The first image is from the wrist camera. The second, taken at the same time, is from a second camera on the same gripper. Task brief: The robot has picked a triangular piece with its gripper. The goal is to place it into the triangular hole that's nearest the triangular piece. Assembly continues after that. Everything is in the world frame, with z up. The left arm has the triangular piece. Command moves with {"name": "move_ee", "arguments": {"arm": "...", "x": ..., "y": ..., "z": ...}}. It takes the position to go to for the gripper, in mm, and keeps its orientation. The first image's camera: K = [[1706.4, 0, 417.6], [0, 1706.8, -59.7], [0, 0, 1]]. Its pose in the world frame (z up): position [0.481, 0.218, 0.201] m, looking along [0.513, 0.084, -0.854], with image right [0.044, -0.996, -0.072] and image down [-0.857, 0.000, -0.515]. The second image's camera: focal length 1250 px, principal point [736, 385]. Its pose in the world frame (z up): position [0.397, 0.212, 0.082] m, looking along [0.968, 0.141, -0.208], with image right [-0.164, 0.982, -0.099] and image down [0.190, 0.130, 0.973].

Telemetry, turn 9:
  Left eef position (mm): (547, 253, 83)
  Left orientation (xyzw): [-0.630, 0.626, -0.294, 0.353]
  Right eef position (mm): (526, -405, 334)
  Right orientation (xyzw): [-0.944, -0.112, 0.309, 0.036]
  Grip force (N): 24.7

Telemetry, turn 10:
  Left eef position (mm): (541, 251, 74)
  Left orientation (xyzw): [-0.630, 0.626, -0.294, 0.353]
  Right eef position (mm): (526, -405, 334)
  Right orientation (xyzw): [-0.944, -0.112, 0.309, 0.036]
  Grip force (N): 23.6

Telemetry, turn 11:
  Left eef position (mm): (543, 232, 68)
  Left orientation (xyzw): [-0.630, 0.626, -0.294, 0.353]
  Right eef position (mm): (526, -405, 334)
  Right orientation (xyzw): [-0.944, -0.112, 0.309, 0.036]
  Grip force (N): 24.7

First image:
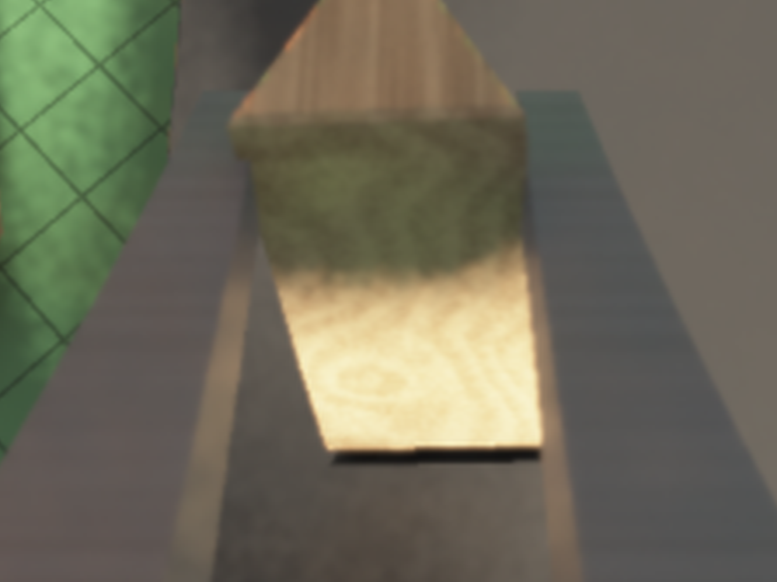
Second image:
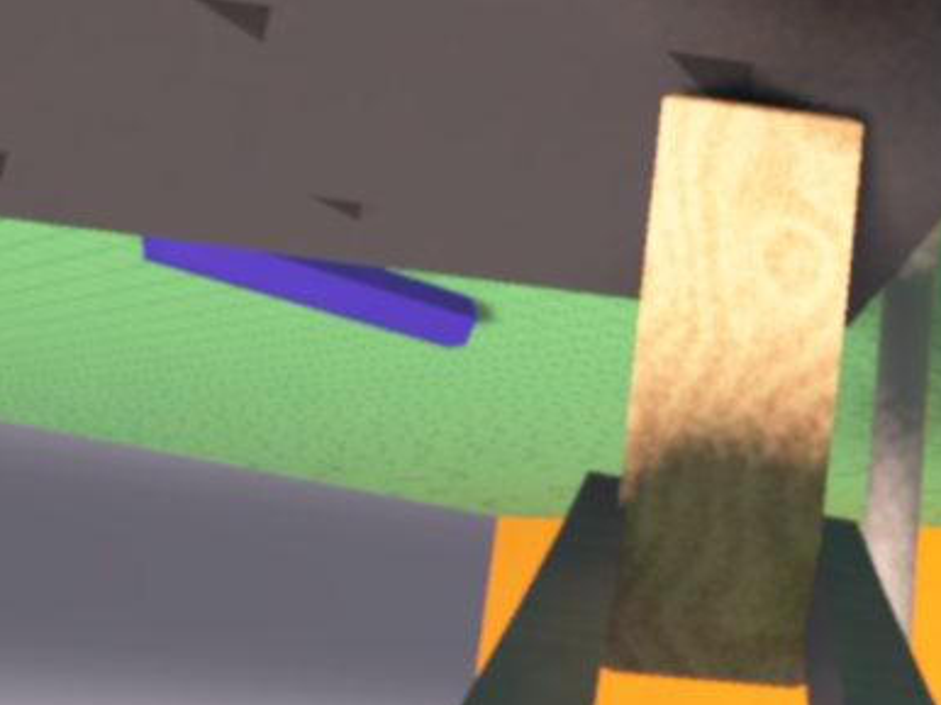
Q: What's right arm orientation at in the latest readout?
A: [-0.944, -0.112, 0.309, 0.036]

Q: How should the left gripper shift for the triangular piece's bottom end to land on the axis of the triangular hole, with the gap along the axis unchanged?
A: {"name": "move_ee", "arguments": {"arm": "left", "x": 543, "y": 232, "z": 68}}

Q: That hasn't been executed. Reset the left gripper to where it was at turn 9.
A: {"name": "move_ee", "arguments": {"arm": "left", "x": 547, "y": 253, "z": 83}}
